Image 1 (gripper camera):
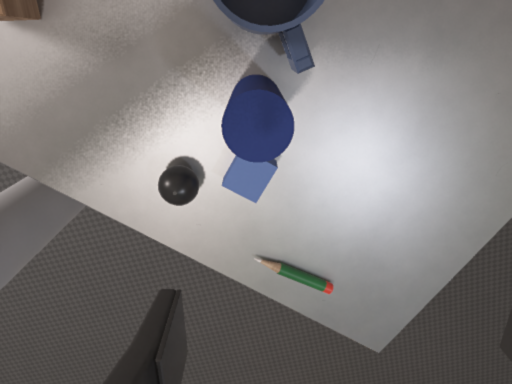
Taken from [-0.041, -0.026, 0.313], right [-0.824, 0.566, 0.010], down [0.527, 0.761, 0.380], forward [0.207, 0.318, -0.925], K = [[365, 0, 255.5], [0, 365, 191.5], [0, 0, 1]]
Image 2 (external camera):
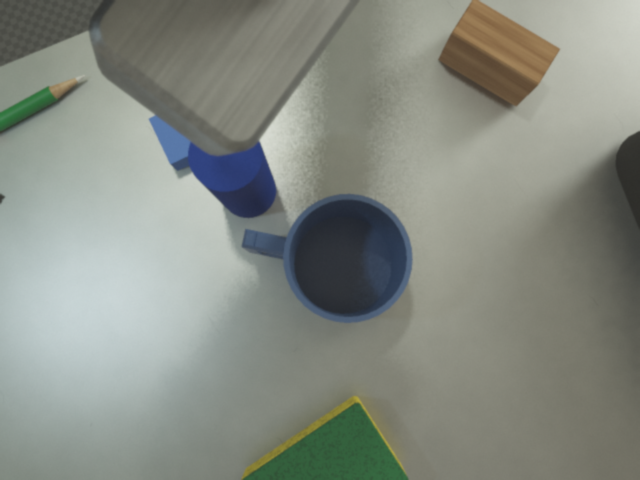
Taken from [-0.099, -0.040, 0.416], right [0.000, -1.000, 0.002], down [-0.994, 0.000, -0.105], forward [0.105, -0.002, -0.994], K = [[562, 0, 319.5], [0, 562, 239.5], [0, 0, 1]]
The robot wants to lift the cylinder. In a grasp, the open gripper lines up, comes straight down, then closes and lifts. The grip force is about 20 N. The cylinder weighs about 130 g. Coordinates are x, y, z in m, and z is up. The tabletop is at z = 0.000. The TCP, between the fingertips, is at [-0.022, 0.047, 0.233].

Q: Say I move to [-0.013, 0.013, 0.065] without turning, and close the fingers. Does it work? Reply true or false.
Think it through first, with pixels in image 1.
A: Open fingertips: [185, 119] and [318, 118]
Their height above the table: 0.065 m
Way in: clear.
The fingers overlap it by 0.039 m from their tips.
Width at the pads: 0.042 m
Once gripped, the pads press on it head-on.
Weight: about 130 g
Center of mass: [256, 111], 0.003 m horizontally from the middle of where it's gripped
The pads can hold that.
Answer: true

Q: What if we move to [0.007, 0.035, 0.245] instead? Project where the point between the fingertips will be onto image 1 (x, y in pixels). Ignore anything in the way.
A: [236, 371]

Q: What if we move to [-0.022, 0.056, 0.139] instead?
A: [312, 204]

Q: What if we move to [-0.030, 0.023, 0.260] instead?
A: [359, 317]

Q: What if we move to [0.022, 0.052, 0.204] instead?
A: [234, 325]

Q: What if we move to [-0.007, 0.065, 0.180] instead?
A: [307, 275]

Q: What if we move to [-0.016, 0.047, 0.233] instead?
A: [327, 329]
